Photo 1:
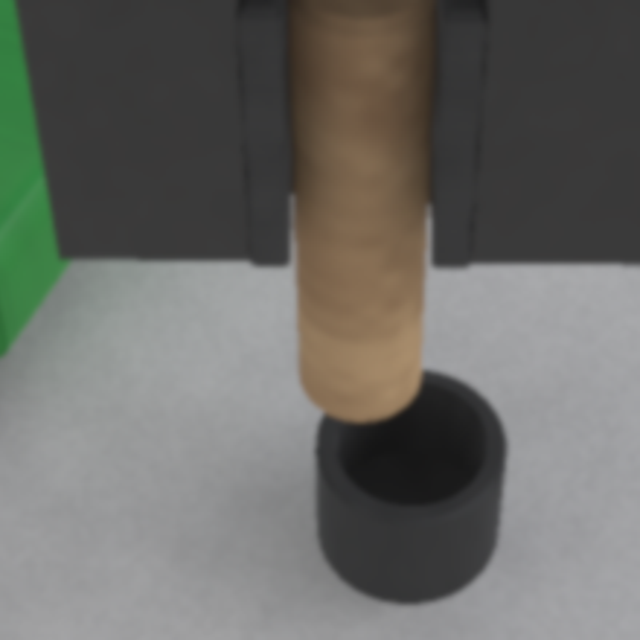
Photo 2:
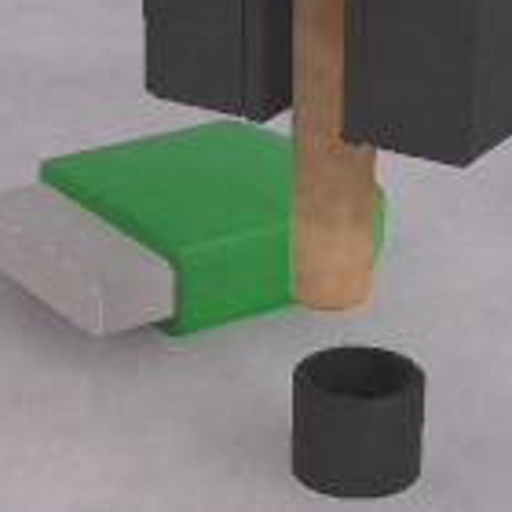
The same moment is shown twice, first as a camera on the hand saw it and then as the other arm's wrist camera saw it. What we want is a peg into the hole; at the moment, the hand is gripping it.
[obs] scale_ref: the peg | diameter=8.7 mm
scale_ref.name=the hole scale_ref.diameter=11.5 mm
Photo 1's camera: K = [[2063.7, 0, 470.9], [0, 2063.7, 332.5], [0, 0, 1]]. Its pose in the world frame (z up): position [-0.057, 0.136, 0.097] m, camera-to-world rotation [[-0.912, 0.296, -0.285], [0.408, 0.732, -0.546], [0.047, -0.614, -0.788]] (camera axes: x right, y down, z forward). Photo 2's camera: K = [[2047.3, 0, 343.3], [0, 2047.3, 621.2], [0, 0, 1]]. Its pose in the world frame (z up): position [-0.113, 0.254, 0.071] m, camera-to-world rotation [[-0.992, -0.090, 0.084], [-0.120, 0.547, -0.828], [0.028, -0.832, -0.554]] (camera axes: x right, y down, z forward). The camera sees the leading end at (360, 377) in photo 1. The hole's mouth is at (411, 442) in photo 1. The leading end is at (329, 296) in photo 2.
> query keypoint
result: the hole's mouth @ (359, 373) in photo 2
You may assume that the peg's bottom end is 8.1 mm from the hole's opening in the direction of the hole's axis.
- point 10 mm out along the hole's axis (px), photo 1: (414, 361)
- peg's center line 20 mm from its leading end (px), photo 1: (361, 190)
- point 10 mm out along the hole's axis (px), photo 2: (362, 288)
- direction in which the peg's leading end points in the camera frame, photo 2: [-0.03, 0.83, 0.55]
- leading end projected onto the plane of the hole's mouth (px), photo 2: (327, 365)
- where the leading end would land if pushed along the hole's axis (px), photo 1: (359, 442)
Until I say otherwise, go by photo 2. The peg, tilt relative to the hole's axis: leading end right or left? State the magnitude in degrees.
0°
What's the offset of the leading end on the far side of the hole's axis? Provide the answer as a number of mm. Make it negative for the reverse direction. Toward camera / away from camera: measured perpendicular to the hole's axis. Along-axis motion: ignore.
2
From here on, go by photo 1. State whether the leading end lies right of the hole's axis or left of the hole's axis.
left
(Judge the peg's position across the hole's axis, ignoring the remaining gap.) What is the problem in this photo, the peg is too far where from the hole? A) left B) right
A
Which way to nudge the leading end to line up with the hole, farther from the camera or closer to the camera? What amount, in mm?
0 mm
